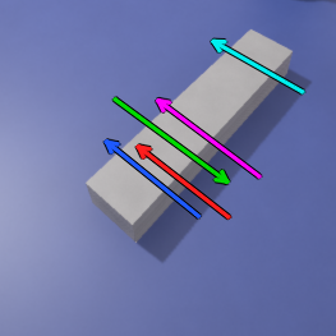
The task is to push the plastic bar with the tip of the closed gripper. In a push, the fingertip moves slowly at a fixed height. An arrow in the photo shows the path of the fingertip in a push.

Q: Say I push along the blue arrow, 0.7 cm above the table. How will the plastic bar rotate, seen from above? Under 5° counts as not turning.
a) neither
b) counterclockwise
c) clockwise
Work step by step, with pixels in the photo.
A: The push goes from [198, 216] to [106, 141].
In the photo, it goes mostly left.
The center of mass is at [202, 119]. Projected to the push's height, it's at [201, 124].
The push's line passes below the center of mass.
Pushing left, below the center of mass, turns it clockwise.
Answer: c
